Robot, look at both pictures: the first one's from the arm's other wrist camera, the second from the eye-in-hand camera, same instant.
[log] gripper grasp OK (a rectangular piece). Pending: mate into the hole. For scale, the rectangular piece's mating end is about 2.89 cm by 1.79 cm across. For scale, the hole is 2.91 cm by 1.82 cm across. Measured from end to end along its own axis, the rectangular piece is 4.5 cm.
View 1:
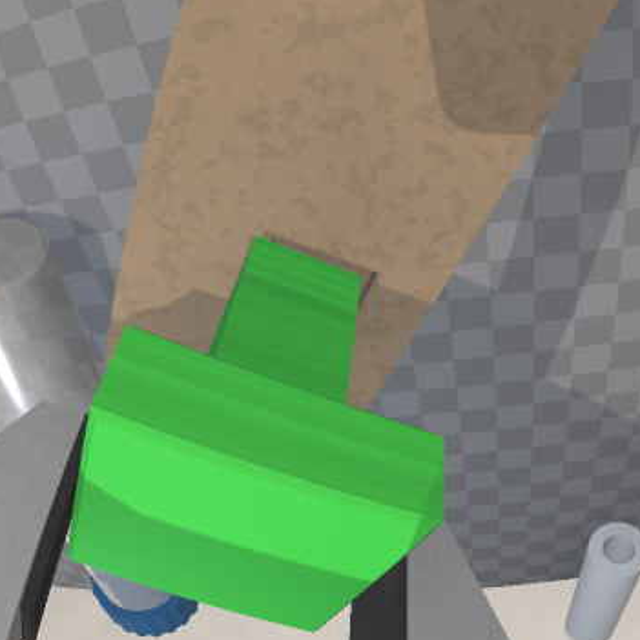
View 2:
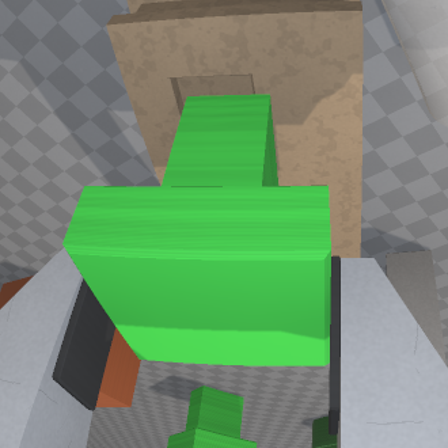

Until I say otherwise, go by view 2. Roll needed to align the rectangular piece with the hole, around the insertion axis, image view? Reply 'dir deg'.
ccw 2

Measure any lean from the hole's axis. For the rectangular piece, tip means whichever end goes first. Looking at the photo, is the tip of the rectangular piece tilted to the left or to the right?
To the left.

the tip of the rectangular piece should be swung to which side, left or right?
right

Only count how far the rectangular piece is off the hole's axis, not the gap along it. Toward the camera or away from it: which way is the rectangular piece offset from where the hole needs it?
Away

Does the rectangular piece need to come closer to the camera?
Yes.

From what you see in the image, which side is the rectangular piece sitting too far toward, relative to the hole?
The right

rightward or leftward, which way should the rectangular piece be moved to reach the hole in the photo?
leftward
